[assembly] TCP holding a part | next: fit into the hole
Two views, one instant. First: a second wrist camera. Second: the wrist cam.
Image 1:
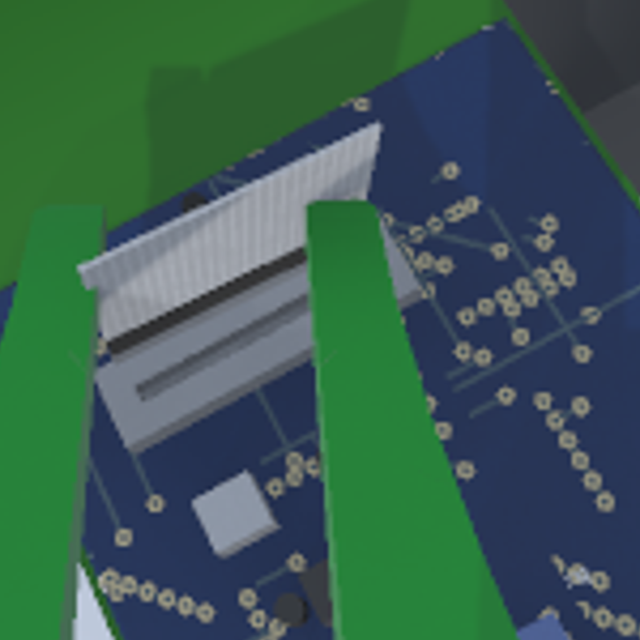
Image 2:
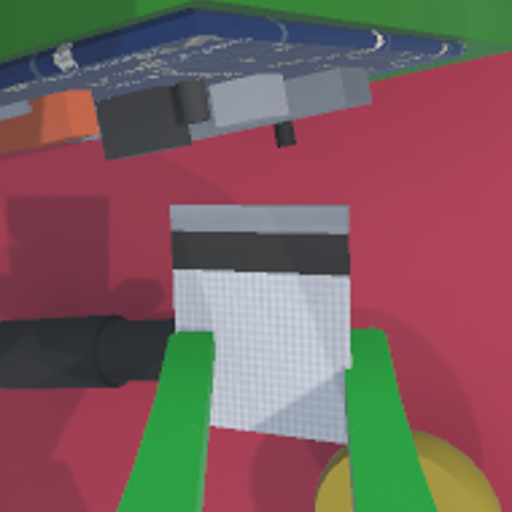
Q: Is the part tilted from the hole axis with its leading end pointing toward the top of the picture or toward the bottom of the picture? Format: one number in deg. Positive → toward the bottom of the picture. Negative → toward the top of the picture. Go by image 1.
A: 1
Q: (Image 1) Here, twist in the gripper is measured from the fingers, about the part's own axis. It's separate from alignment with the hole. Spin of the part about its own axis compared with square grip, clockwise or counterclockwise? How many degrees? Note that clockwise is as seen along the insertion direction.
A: 26° counterclockwise
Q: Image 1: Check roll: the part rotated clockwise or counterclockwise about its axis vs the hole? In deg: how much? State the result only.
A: 0°
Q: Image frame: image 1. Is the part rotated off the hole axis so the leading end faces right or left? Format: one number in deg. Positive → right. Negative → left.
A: -9
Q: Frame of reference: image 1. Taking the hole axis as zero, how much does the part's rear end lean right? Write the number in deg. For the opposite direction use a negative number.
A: 9
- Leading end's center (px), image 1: (236, 301)
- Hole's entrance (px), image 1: (254, 330)
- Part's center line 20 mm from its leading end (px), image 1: (233, 246)
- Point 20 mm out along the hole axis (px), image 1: (224, 284)
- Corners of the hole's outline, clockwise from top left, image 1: (134, 385), (365, 259), (374, 274), (141, 401)
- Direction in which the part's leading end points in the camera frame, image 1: [0.04, 0.42, 0.91]
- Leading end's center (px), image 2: (255, 205)
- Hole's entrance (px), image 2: (239, 129)
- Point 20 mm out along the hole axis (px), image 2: (264, 262)
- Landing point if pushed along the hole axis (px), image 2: (240, 129)
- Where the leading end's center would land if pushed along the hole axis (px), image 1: (252, 326)
